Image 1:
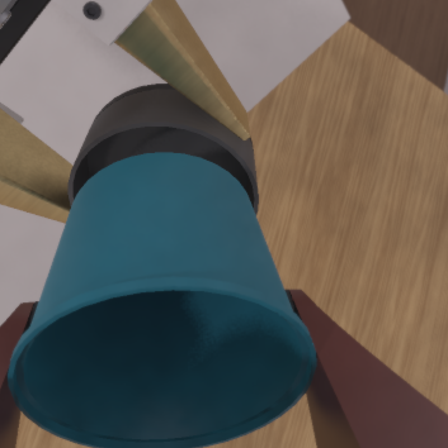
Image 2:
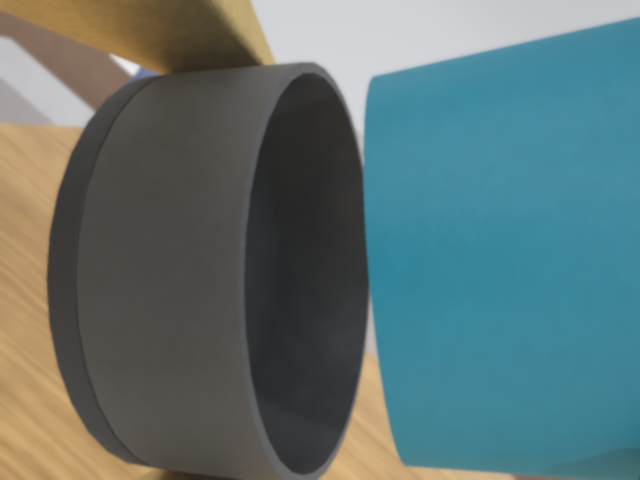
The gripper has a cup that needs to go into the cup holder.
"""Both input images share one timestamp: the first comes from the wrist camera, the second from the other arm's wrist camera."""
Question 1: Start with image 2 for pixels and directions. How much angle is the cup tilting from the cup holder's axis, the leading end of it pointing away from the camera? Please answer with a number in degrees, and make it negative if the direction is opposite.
-5

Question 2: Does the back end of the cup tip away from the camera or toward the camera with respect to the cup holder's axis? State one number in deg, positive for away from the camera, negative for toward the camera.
5

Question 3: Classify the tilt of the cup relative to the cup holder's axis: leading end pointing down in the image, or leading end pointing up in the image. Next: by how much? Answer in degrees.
5° down

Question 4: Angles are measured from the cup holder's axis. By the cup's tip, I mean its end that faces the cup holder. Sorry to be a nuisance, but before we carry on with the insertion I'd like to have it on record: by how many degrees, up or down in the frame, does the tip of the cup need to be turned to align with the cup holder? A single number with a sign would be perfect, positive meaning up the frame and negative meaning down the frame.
+5°

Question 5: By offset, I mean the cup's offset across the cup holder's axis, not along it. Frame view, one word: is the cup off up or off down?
up

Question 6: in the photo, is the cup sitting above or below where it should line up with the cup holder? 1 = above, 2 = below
1

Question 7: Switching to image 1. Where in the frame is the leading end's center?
(162, 226)

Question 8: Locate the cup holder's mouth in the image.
(163, 202)

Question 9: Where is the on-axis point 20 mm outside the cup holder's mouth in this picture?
(155, 251)

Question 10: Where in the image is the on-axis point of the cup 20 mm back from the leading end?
(164, 282)

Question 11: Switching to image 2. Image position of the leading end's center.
(396, 267)

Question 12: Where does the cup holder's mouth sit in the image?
(325, 270)

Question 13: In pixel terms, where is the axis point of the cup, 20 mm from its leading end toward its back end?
(544, 255)

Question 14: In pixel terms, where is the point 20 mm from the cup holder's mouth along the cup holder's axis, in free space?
(465, 273)

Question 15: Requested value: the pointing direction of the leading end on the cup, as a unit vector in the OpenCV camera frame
[-0.97, 0.09, 0.22]

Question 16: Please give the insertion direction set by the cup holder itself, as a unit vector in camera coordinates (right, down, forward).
[-0.95, 0.00, 0.31]

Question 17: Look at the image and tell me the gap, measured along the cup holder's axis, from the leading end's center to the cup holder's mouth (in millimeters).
10.4

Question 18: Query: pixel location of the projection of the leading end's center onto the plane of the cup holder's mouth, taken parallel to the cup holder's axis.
(326, 266)

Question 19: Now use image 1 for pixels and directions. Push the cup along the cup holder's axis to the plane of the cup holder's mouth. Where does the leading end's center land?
(166, 203)

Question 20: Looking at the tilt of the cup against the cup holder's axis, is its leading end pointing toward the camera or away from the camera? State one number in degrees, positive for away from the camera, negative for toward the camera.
1
